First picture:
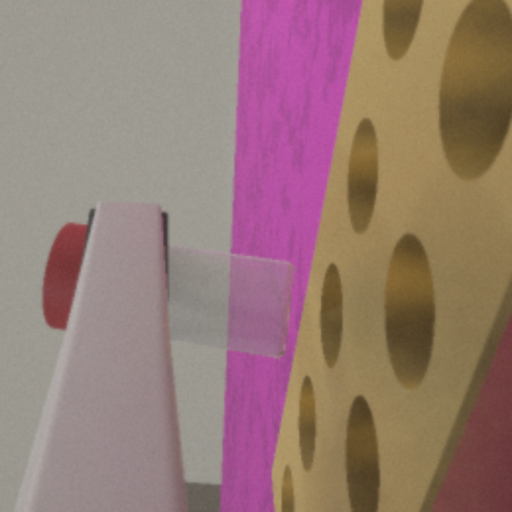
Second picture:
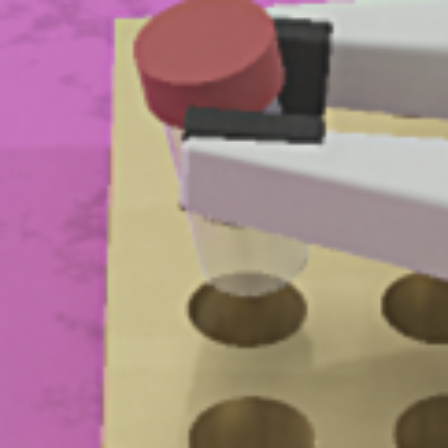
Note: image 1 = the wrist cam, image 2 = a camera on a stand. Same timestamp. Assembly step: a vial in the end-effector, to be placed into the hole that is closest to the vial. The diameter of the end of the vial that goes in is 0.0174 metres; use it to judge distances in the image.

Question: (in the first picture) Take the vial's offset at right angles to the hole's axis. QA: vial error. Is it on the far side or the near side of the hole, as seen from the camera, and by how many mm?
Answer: Near side, 2 mm

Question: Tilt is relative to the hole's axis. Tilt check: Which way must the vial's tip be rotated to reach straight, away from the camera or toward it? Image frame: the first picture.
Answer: The tip must be rotated 10° away from the camera.

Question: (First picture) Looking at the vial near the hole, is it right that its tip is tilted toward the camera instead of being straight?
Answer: Yes

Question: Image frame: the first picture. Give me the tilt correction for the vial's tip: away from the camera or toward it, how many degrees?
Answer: Away from the camera, 10°

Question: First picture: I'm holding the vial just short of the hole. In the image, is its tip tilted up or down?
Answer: Down
